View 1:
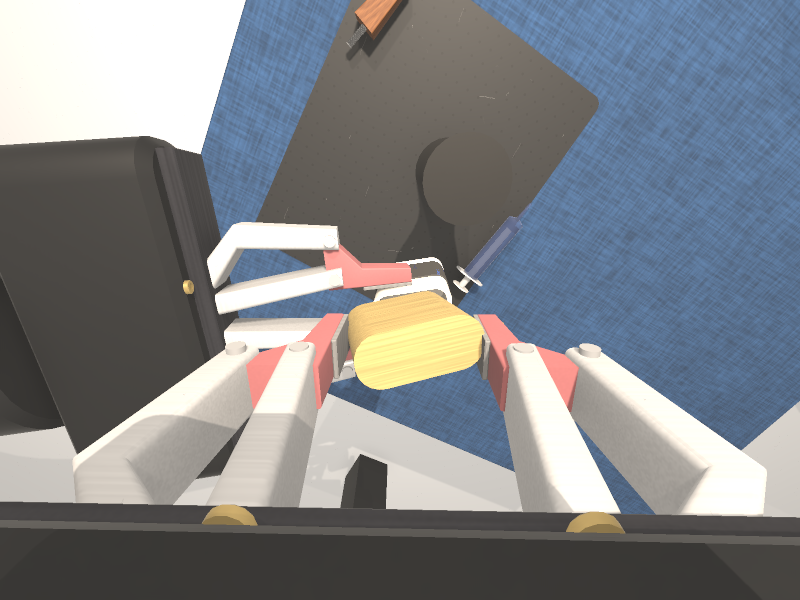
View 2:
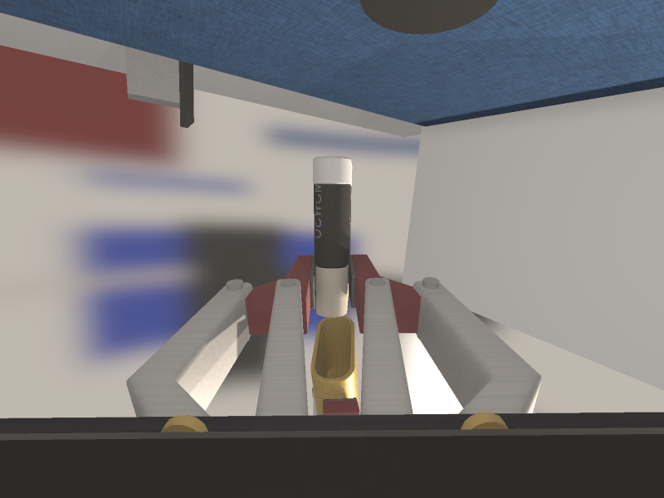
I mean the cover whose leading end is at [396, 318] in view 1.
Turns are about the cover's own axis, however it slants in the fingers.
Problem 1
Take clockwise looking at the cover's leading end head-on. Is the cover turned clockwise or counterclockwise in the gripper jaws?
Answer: clockwise

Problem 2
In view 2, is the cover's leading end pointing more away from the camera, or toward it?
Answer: toward

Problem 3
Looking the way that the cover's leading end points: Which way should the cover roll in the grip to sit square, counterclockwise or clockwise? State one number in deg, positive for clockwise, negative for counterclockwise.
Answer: +9
